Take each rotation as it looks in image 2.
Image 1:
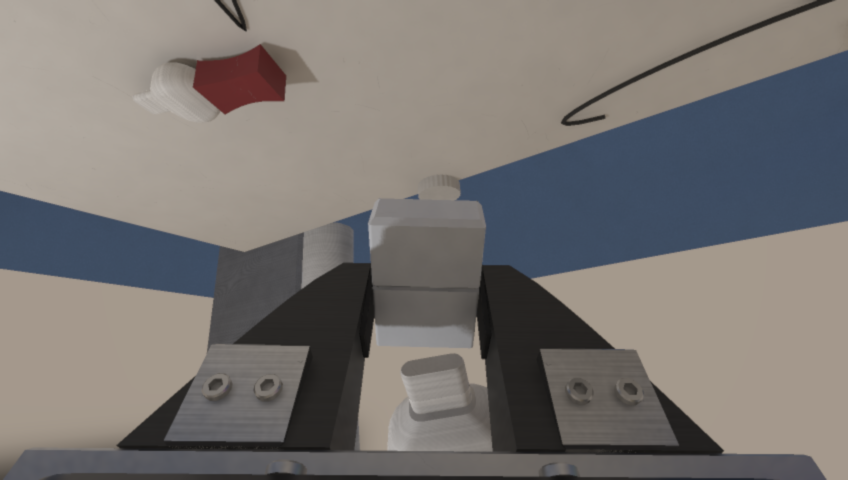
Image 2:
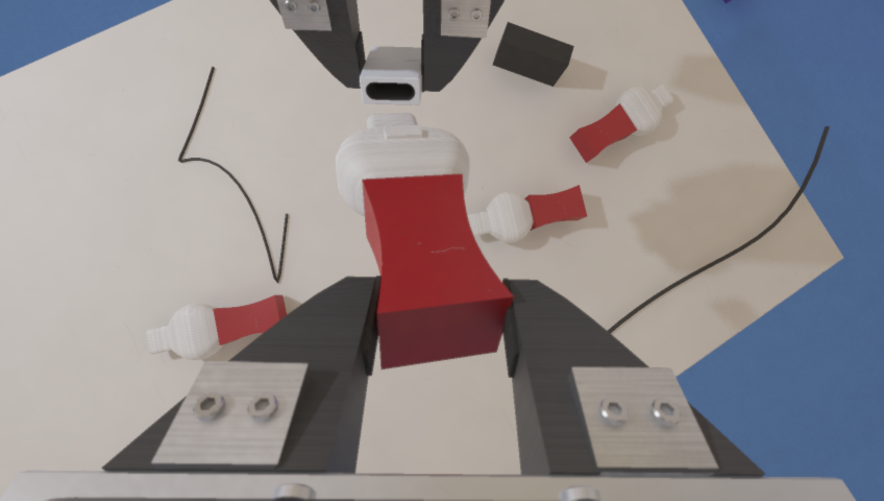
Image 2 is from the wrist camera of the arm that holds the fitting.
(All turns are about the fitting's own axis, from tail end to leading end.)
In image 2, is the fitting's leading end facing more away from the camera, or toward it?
away
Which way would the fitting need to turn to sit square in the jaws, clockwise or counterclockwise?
counterclockwise
